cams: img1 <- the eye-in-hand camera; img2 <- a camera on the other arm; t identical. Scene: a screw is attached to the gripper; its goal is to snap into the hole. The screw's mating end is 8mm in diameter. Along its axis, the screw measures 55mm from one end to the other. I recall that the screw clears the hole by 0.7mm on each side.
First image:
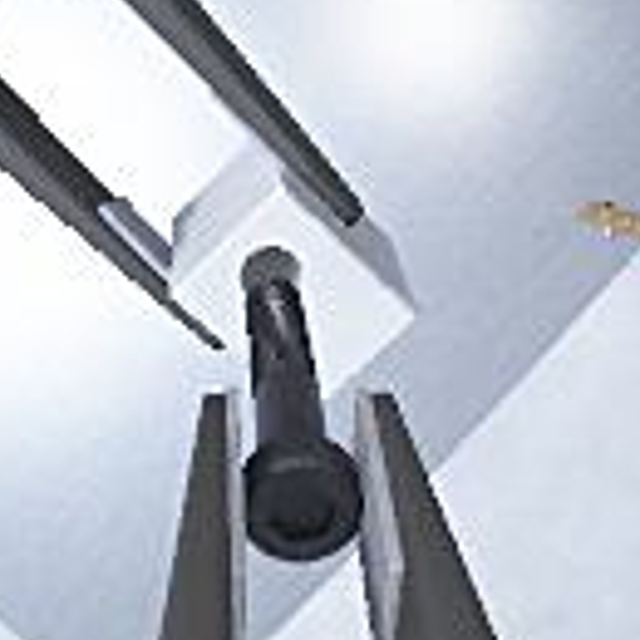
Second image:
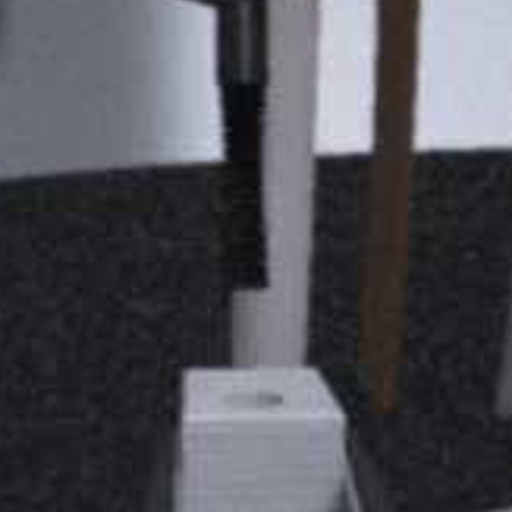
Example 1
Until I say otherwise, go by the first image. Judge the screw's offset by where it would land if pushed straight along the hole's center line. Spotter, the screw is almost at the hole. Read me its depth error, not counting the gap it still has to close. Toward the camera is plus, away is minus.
+3 mm

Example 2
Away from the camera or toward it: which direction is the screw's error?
Toward the camera.
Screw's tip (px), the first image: [273, 303]
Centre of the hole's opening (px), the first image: [271, 276]
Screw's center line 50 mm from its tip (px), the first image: [298, 489]
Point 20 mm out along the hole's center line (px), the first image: [279, 330]
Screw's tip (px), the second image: [244, 287]
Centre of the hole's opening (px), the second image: [253, 399]
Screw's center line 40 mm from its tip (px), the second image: [241, 12]
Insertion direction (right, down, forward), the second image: [0.01, 0.98, 0.20]
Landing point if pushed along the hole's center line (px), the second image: [244, 403]
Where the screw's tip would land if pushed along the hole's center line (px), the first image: [267, 257]

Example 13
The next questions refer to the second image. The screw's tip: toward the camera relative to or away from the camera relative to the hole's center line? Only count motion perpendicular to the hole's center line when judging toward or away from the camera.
Toward

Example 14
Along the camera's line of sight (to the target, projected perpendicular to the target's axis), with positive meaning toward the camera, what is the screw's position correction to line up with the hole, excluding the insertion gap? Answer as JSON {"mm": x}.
{"mm": -3}
